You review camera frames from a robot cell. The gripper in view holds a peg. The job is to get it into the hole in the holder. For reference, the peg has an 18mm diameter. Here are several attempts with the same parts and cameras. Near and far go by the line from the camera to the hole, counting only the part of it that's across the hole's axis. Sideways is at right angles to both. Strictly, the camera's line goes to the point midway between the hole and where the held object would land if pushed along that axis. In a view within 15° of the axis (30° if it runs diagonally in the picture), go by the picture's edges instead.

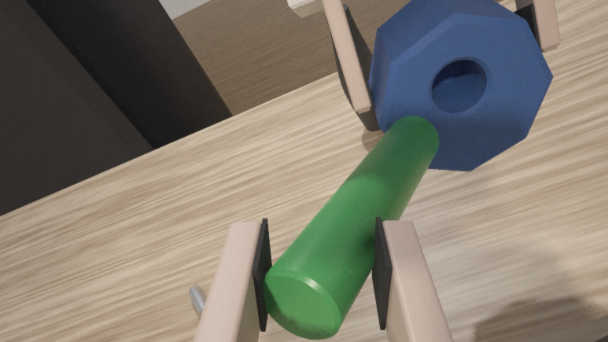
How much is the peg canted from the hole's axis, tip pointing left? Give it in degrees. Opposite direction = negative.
-19

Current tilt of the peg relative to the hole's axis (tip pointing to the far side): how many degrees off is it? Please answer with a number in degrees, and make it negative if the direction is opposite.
+18

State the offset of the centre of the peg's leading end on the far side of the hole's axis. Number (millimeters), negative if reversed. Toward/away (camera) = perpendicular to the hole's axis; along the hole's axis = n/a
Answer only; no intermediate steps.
+6

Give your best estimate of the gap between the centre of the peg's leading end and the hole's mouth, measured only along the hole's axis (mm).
4

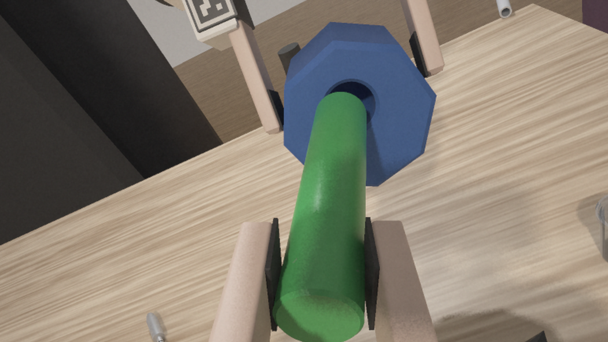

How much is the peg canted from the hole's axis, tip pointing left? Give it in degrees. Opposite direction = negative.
-7

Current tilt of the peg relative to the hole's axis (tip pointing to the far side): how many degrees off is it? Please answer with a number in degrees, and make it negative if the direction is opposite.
-6

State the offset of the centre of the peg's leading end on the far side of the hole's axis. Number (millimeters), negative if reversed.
0

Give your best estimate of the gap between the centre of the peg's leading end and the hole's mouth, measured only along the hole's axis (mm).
4

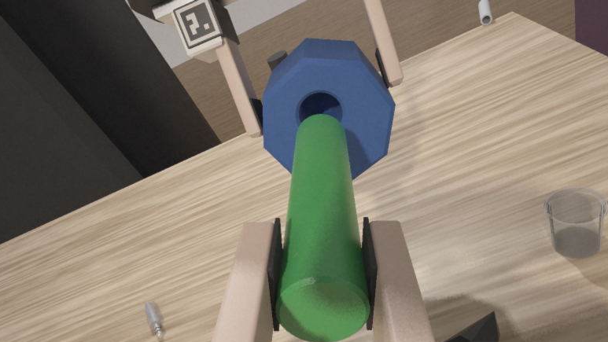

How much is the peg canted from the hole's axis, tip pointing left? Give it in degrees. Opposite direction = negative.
0

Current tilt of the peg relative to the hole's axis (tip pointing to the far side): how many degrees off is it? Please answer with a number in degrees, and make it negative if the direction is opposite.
0

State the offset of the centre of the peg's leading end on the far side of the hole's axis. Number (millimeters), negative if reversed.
0

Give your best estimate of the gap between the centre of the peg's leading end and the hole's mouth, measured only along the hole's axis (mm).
23

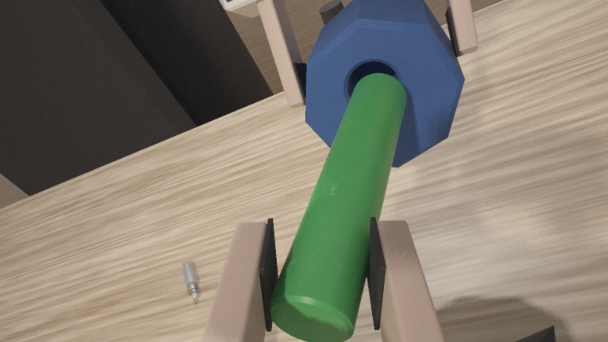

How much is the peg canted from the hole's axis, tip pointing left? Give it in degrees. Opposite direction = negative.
-8

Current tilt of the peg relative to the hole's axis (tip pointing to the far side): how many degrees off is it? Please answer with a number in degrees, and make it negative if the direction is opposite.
-7

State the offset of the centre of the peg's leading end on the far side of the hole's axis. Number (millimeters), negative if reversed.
0

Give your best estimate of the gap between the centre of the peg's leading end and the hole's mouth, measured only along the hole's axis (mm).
8

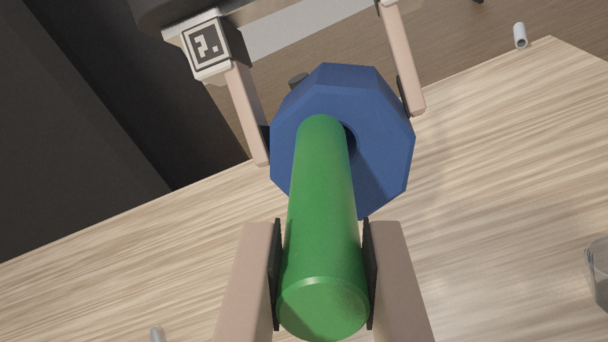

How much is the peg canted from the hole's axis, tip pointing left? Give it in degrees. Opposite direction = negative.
+5

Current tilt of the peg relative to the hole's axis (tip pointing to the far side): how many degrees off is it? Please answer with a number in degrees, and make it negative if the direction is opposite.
-2

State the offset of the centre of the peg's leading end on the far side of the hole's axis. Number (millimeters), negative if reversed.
-4

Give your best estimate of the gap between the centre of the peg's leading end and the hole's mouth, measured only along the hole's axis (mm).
2

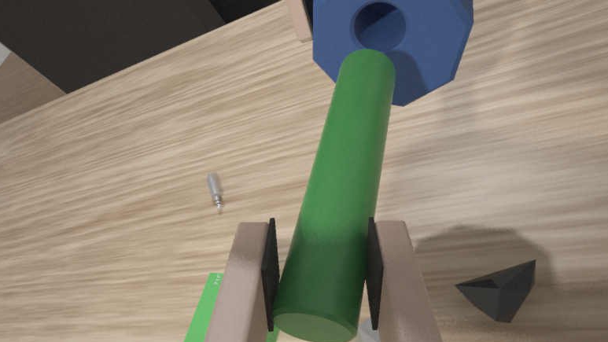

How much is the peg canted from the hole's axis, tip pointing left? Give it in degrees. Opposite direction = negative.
0

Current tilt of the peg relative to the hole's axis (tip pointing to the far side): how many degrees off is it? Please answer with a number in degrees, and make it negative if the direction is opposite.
0

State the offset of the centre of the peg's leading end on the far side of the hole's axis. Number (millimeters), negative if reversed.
+2

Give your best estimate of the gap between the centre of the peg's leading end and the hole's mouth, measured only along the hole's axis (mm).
22

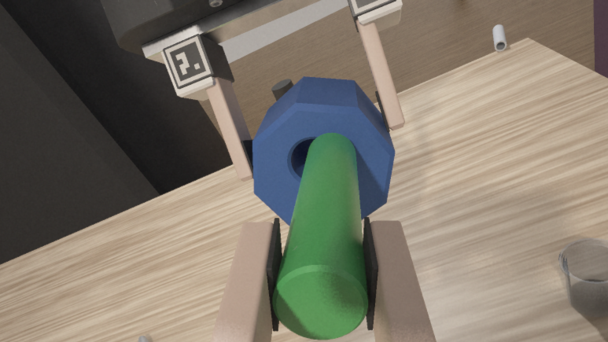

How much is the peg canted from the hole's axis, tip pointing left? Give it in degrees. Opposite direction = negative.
-1

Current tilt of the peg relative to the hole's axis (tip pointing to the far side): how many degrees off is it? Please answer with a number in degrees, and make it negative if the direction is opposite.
+4

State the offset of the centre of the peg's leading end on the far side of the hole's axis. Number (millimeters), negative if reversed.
-5

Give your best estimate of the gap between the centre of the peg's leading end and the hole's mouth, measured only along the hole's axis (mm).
2

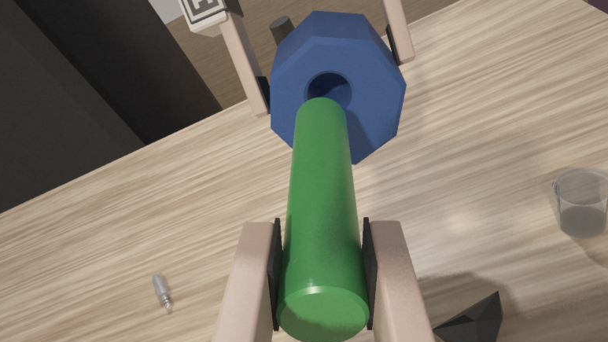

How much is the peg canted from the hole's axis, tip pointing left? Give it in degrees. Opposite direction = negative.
0

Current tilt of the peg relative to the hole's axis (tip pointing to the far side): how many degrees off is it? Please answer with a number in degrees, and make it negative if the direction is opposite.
0

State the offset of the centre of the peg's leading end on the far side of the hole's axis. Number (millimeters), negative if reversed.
-1

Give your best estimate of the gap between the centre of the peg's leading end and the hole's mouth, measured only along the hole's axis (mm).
23
